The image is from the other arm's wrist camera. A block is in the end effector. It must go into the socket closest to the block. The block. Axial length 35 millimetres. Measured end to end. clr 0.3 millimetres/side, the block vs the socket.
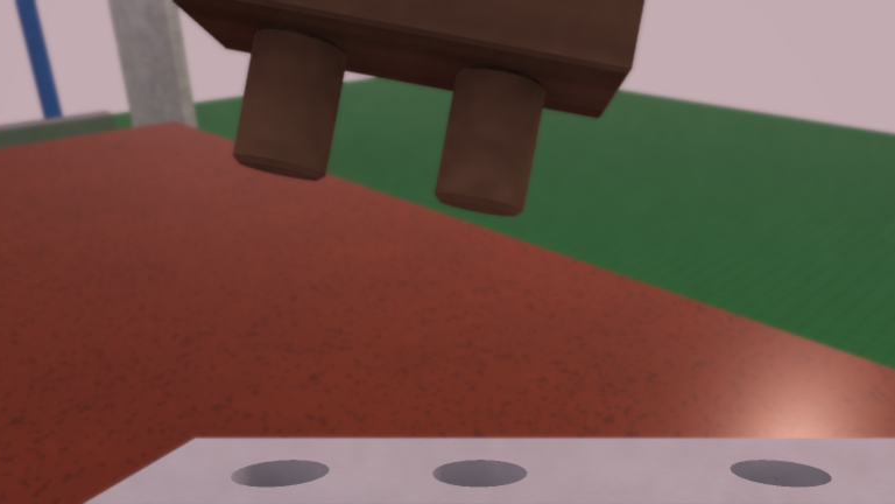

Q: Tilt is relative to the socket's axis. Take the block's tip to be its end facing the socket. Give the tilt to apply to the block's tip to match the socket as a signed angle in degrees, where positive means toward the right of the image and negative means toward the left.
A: +11°
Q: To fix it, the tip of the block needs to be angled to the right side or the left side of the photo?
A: It needs to be angled to the right side.
